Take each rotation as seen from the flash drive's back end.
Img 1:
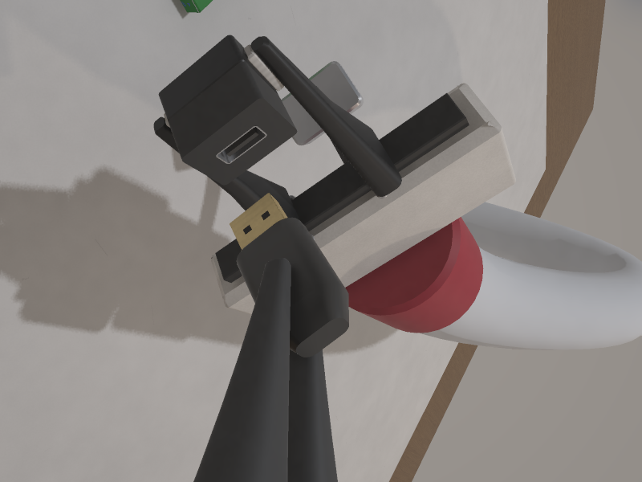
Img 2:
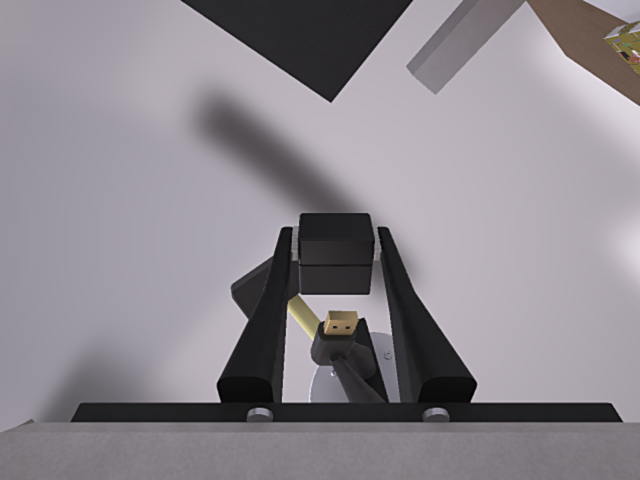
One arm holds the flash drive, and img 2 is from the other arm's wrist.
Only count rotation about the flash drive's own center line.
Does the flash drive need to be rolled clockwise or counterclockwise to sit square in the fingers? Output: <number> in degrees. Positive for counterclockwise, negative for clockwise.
-5

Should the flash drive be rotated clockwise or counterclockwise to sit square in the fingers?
Clockwise
